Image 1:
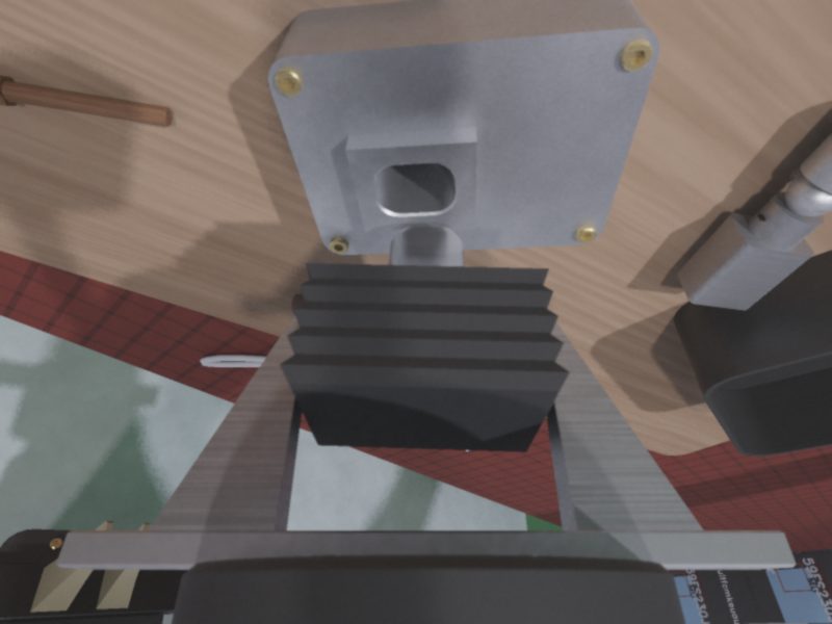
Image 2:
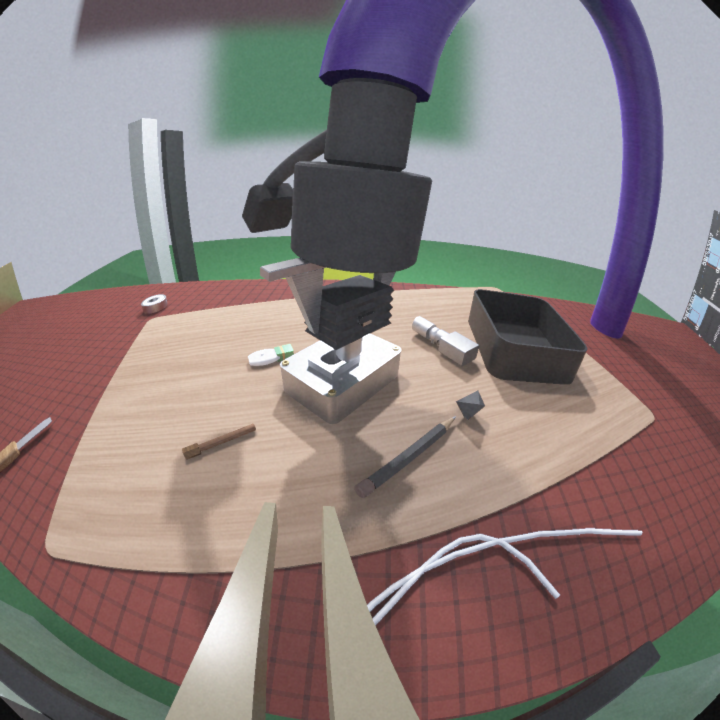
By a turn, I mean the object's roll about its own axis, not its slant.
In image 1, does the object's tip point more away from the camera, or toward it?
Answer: Away
